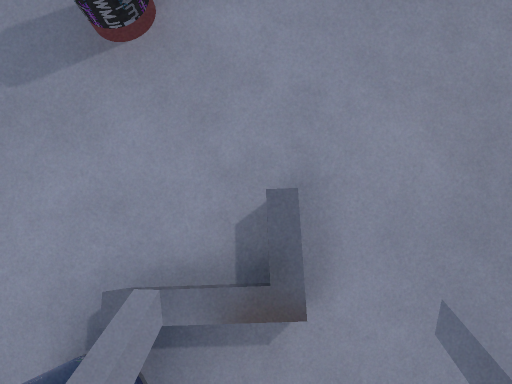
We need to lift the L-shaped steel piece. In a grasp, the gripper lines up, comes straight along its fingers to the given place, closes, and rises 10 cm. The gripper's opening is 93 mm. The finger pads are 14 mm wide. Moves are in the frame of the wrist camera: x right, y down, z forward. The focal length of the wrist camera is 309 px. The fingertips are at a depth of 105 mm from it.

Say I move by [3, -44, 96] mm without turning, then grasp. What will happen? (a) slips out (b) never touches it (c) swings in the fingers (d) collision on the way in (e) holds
c

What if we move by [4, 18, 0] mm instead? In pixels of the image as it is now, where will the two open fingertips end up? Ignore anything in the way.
[172, 359] and [449, 371]

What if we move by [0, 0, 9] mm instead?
[169, 297] and [422, 305]

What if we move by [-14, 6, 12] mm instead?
[134, 311] and [380, 319]
